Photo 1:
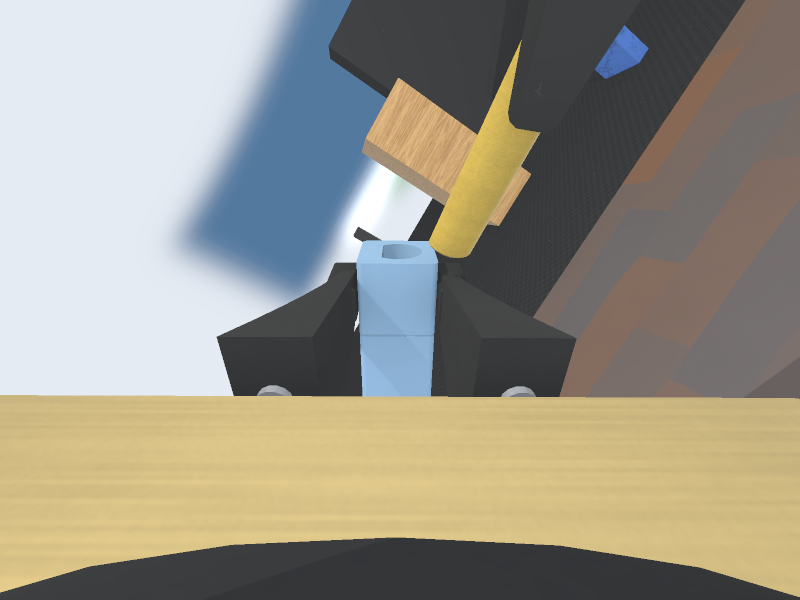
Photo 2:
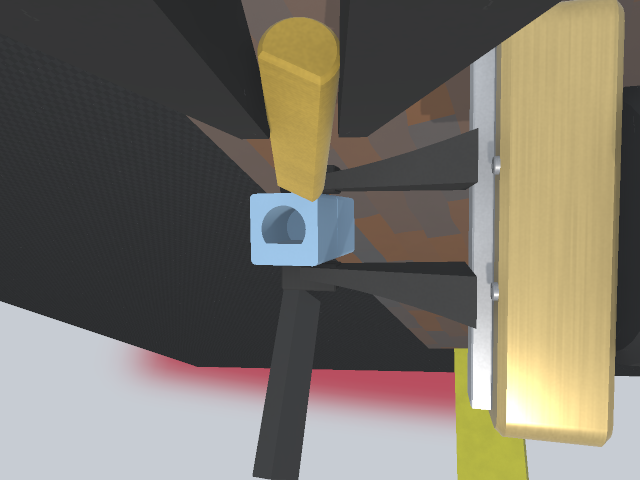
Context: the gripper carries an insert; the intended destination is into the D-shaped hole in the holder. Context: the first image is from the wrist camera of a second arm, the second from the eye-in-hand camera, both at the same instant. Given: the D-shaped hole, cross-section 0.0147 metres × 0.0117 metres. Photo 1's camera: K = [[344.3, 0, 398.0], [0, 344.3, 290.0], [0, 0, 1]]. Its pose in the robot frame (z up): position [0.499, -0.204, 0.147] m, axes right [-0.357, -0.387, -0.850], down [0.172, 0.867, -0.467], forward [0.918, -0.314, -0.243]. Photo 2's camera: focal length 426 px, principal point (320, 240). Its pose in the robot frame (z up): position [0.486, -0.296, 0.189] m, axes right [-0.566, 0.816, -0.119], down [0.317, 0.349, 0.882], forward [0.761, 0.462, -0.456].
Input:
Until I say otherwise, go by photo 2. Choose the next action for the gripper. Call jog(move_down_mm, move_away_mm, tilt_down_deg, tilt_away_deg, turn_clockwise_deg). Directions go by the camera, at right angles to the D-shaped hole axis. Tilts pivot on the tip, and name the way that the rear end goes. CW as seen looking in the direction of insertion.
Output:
jog(13.8, 7.0, 18, 19, -24)
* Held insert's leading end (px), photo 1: (446, 243)
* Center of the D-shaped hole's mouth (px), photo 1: (397, 251)
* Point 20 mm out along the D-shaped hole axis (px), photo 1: (397, 180)
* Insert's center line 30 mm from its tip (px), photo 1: (502, 134)
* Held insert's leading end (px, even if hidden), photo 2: (301, 183)
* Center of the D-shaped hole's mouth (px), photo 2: (283, 229)
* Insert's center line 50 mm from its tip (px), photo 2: (300, 78)
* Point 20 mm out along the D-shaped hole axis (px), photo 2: (253, 232)
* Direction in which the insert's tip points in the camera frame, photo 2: [-0.04, 0.24, 0.97]
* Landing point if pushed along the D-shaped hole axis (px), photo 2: (306, 184)
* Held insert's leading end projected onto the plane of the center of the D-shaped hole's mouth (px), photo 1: (445, 259)
